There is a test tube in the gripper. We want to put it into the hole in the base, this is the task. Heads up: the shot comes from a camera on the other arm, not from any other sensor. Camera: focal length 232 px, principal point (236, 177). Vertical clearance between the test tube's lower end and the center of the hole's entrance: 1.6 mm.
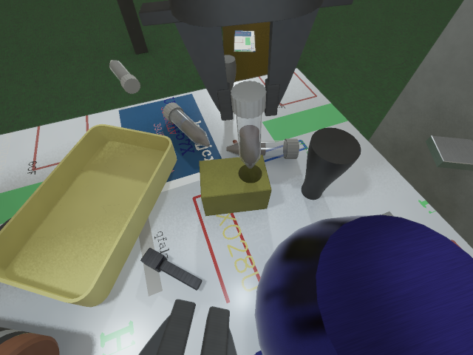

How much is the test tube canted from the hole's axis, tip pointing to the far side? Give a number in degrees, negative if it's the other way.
1

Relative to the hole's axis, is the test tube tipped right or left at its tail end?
left

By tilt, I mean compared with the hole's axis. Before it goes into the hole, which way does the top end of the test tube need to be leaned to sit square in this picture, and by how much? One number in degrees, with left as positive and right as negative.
-4°

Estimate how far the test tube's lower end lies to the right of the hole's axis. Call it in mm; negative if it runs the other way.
-0.5

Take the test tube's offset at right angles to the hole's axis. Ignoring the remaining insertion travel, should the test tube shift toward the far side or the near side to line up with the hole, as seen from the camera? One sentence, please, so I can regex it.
It should shift toward the near side.

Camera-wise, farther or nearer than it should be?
Farther
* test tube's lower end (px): (250, 166)
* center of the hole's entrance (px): (250, 173)
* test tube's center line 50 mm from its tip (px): (249, 127)
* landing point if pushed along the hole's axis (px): (250, 167)
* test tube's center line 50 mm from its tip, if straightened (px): (253, 126)
